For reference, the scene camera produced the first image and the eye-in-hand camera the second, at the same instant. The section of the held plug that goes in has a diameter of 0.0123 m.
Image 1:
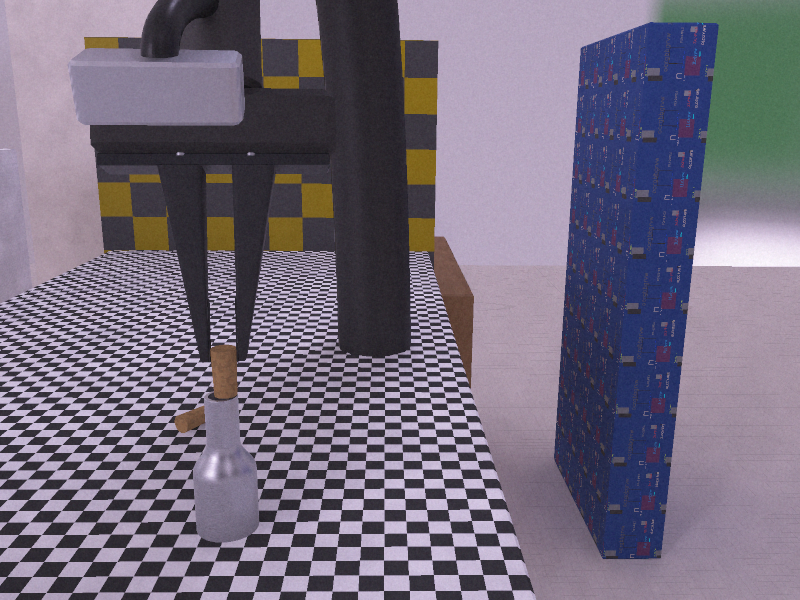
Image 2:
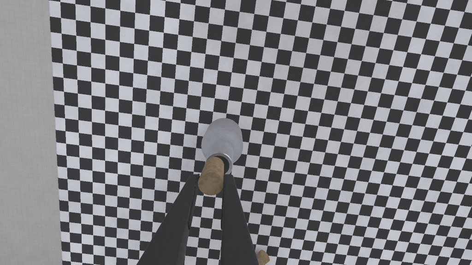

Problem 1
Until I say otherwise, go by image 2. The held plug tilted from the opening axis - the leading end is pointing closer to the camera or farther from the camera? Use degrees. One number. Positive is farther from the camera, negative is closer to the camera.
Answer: 0
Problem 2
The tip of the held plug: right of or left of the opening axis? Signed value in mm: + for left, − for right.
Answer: 3
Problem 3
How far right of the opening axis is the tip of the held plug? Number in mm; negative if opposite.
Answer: -3
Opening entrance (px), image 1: (220, 395)
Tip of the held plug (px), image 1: (225, 394)
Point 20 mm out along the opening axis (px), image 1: (218, 358)
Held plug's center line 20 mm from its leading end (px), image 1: (223, 357)
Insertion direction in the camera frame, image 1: [-0.01, 0.97, 0.24]
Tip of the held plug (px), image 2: (214, 165)
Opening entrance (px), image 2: (218, 165)
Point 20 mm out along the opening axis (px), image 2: (216, 179)
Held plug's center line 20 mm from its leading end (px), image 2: (211, 179)
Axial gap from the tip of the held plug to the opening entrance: 1 mm
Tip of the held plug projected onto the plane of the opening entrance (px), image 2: (214, 165)
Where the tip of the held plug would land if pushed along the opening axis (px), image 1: (225, 395)
